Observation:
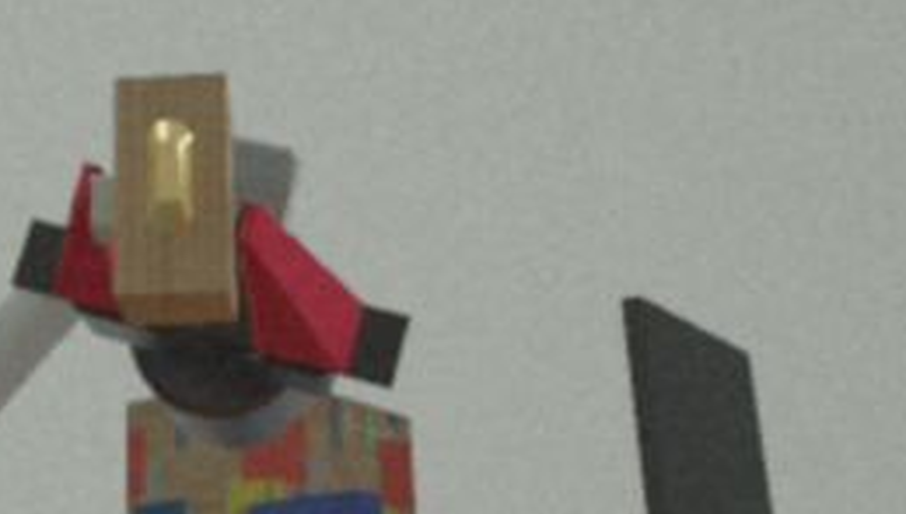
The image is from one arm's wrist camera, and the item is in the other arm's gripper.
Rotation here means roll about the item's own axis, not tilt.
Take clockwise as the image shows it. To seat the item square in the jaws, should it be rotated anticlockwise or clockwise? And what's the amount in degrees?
17 degrees clockwise

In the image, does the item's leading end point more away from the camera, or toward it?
toward

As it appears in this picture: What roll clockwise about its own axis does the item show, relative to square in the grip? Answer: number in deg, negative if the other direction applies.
-17

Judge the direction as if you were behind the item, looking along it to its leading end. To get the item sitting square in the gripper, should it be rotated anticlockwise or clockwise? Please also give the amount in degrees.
17 degrees anticlockwise
